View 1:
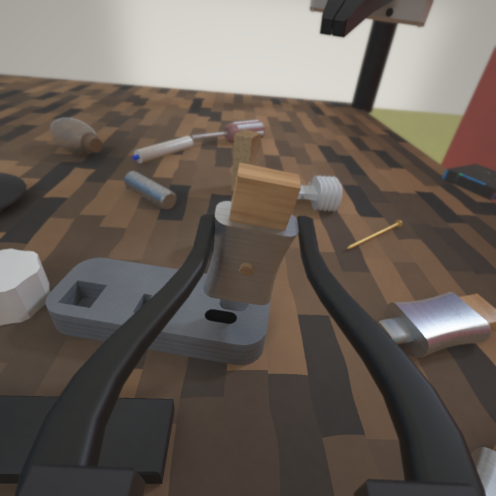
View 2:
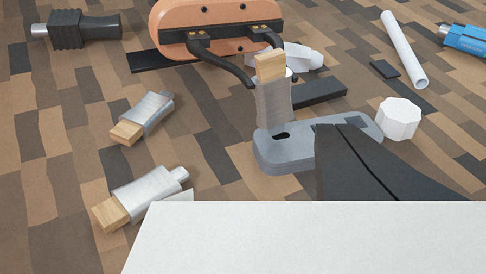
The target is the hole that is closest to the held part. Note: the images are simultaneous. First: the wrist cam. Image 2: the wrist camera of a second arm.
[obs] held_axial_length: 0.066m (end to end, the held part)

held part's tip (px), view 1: (233, 305)
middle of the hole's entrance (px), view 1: (220, 316)
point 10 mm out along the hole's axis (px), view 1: (221, 300)
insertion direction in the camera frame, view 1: [-0.08, 0.81, 0.59]
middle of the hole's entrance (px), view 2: (280, 135)
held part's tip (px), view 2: (276, 132)
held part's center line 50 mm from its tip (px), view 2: (271, 74)
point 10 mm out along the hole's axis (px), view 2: (282, 126)
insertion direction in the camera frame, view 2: [-0.04, 0.72, 0.69]
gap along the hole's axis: 6.4 mm
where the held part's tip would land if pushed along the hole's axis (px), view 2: (275, 138)
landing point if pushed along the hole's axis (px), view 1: (232, 315)
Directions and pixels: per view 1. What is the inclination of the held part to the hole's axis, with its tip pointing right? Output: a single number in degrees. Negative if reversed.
-6.8
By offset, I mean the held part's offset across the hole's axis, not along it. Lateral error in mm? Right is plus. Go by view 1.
5.2 mm
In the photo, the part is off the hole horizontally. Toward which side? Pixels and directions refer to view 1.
The right side
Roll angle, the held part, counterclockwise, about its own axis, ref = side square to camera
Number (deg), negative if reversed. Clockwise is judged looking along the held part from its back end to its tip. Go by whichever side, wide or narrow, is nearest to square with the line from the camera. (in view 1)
8.6
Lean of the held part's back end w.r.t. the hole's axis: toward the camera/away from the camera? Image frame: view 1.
toward
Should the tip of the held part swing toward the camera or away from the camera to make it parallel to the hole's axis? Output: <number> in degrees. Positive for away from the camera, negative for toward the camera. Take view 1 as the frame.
-7.1
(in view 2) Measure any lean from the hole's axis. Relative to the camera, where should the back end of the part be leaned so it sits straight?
Toward the camera
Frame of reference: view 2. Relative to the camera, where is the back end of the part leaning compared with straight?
Away from the camera
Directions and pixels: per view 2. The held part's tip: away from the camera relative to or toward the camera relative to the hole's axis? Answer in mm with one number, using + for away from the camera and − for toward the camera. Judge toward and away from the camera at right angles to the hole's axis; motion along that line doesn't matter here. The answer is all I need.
-3.6
